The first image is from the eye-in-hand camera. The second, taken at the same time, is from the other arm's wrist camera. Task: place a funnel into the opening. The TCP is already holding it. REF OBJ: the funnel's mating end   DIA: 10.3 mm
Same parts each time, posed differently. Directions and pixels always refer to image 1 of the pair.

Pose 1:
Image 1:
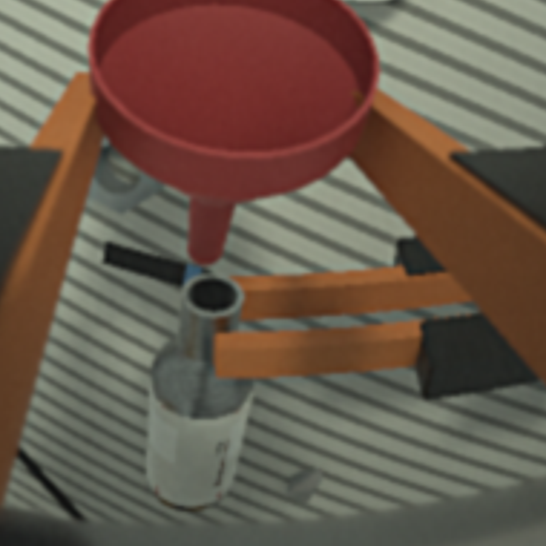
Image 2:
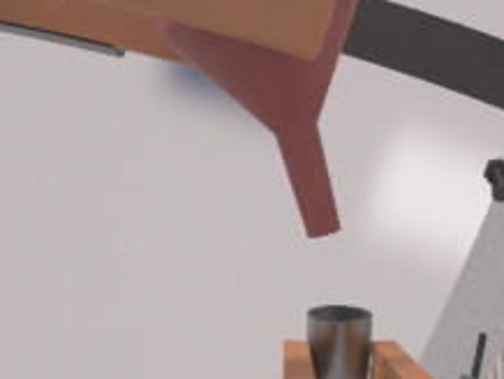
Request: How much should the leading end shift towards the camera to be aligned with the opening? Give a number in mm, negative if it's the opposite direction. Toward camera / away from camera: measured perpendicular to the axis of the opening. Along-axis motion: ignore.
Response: -4.1
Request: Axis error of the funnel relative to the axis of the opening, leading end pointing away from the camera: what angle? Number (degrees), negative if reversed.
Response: 16
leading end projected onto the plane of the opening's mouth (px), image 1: (199, 304)

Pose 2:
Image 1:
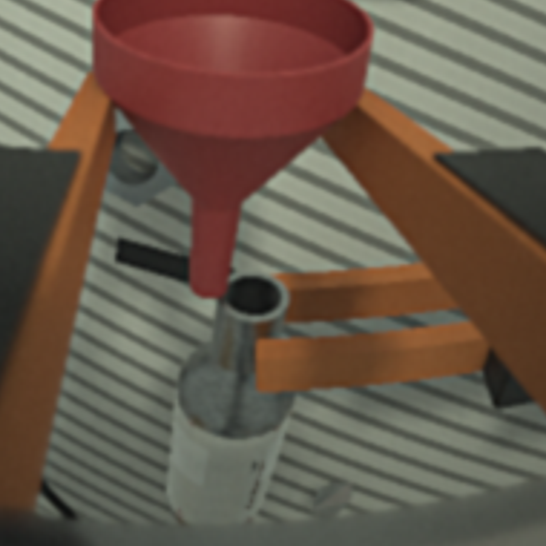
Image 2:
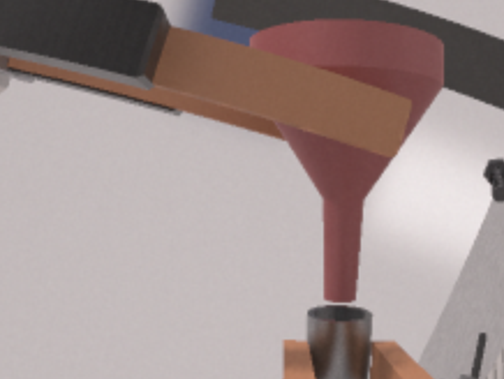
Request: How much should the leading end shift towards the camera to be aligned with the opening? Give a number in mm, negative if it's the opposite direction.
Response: 0.2
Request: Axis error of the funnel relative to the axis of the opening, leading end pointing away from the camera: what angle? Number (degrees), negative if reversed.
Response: 0
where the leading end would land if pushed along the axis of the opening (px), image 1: (208, 289)

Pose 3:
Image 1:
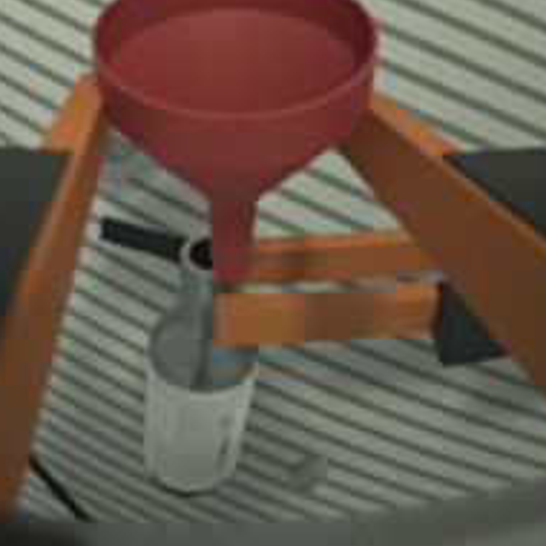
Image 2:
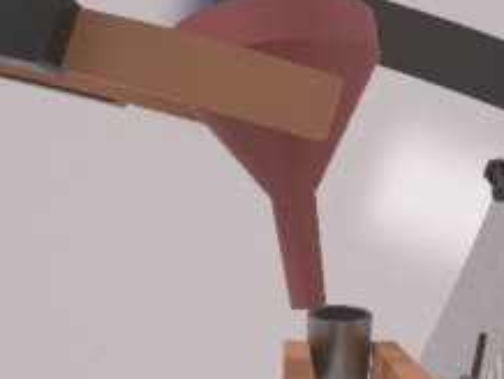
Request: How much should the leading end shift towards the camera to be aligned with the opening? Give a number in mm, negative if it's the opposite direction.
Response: -7.5
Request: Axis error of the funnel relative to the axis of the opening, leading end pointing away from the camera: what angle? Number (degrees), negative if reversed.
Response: 9
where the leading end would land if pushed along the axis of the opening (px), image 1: (229, 277)
